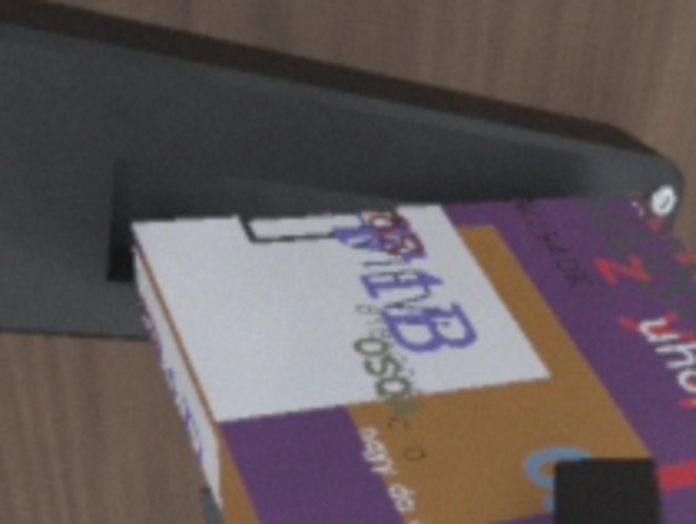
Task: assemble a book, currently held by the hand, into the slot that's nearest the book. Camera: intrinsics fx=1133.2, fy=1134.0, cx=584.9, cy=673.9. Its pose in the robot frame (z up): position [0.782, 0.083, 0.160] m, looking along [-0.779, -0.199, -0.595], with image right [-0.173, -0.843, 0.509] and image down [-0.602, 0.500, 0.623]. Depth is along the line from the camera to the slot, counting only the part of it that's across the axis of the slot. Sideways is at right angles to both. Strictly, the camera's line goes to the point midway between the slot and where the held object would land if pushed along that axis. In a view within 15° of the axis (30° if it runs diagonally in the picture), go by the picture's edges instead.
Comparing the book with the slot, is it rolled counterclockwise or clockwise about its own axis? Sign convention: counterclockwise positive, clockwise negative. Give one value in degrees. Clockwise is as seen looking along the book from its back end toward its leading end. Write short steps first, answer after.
Across its leading end, its midline runs from (136, 269) to (630, 232)
Matched to the slot, that would run from (137, 215) to (614, 275)
So it's rolled about 12° counterclockwise
Answer: 12
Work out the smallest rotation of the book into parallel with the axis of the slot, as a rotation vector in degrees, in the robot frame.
[6, 10, 0]
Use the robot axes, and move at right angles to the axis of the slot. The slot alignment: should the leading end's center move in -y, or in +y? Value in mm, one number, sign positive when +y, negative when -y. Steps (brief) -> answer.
Move down in the image ≈ 2.8 mm, along [-0.42, 0.91, 0.00]
Move away from the camera ≈ 1.2 mm, along [-0.91, -0.42, 0.00]
y: 2.8 × 0.91 + 1.2 × -0.42 = 2.0 mm
Answer: 2.0
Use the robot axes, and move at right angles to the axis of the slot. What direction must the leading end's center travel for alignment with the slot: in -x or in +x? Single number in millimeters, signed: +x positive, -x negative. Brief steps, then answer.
Move down in the image ≈ 2.8 mm, along [-0.42, 0.91, 0.00]
Move away from the camera ≈ 1.2 mm, along [-0.91, -0.42, 0.00]
x: 2.8 × -0.42 + 1.2 × -0.91 = -2.3 mm
Answer: -2.3
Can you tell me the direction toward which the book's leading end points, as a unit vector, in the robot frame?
[0.16, -0.11, -0.98]
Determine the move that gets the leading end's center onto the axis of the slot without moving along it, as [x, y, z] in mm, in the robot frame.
[-2.2, 2.0, 0.0]
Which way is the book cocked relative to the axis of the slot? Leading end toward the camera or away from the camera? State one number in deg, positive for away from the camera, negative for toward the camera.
-6
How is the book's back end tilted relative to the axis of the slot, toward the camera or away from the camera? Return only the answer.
Away
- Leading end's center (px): (407, 249)
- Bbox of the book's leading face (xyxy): [131, 192, 641, 314]
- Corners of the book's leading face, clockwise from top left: (131, 222), (641, 192), (619, 269), (140, 314)
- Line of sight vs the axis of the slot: 32 degrees
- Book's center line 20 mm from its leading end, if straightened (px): (474, 314)
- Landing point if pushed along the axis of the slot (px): (390, 233)
